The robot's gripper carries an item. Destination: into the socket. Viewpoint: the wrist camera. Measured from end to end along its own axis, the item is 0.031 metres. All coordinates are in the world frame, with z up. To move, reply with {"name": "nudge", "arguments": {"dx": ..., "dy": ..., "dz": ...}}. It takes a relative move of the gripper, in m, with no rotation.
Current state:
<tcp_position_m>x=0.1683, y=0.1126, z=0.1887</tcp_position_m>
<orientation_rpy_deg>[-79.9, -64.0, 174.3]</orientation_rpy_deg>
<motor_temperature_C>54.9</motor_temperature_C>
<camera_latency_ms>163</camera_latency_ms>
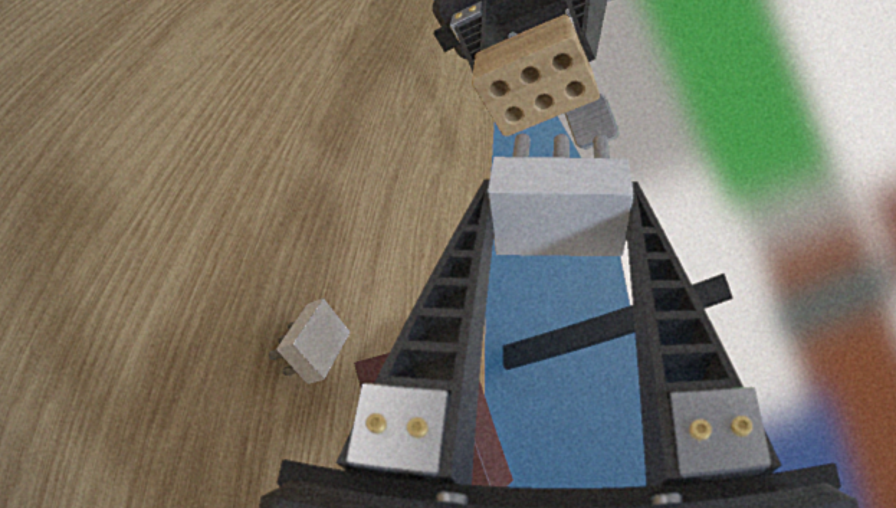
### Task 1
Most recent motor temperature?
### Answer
54.9 C
